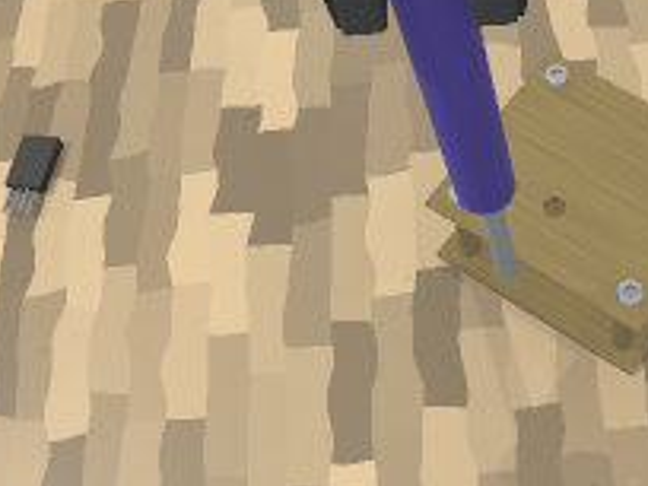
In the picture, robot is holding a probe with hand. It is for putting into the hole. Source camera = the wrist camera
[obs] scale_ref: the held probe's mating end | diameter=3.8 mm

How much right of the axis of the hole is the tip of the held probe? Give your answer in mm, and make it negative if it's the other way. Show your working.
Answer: Leading end at [511, 280], hole at [554, 207]
Gap along the axis ≈ 11.4 mm
Pushed straight in, it lands at [513, 305]
Its miss has a component of 45.4 px left
Scale that way ≈ 5.11 px/mm
Offset = 45.4 / 5.11 = 8.9 mm
Answer: -8.9

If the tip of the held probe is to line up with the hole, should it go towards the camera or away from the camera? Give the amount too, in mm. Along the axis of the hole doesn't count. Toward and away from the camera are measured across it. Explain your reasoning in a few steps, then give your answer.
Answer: Leading end at [511, 280], hole at [554, 207]
Gap along the axis ≈ 11.4 mm
Pushed straight in, it lands at [513, 305]
Its miss has a component of 95.9 px towards the camera
Scale that way ≈ 4.57 px/mm
Offset = 95.9 / 4.57 = 21.0 mm
Answer: Away, 21.0 mm

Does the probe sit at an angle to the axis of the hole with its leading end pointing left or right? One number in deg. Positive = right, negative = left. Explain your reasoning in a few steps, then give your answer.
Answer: Leading end at [511, 280]
50 mm back along its center line: [471, 136]
If it were straight, that would be at [495, 127]
The difference has a component of 25.1 px left
At about 7.21 px/mm, that's 25.1 / 7.21 = 3.5 mm
Its back end leans asin(3.5 / 50) = 4° that way, so its leading end points right
Answer: +4

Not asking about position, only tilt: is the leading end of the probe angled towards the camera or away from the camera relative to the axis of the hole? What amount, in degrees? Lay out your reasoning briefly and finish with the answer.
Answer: Leading end at [511, 280]
50 mm back along its center line: [471, 136]
If it were straight, that would be at [495, 127]
The difference has a component of 7.2 px towards the camera
At about 6.02 px/mm, that's 7.2 / 6.02 = 1.2 mm
Its back end leans asin(1.2 / 50) = 1° that way, so its leading end points away from the camera
Answer: Away, 1°

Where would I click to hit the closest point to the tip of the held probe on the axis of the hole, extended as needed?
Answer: [554, 178]
